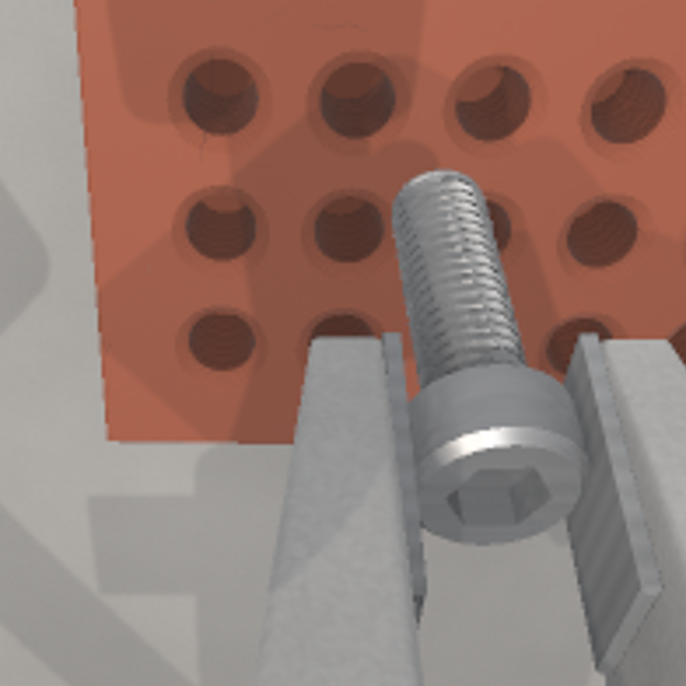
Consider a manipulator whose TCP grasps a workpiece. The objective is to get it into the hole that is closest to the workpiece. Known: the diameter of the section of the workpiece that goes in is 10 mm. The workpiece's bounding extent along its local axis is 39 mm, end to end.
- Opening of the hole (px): [358, 105]
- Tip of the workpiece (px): [437, 206]
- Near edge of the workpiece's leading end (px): [426, 171]
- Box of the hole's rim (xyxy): [320, 66, 396, 142]
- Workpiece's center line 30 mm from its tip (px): [482, 419]
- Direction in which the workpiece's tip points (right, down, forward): [-0.04, -0.77, 0.64]
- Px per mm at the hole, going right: 7.4
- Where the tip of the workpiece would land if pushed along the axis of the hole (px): [398, 98]

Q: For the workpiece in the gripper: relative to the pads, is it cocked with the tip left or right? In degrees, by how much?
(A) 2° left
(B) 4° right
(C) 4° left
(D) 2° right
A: A

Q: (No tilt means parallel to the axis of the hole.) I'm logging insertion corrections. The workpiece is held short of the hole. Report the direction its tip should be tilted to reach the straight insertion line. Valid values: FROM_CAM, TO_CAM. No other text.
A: FROM_CAM

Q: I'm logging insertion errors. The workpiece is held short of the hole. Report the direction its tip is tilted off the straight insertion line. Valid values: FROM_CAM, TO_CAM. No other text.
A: TO_CAM
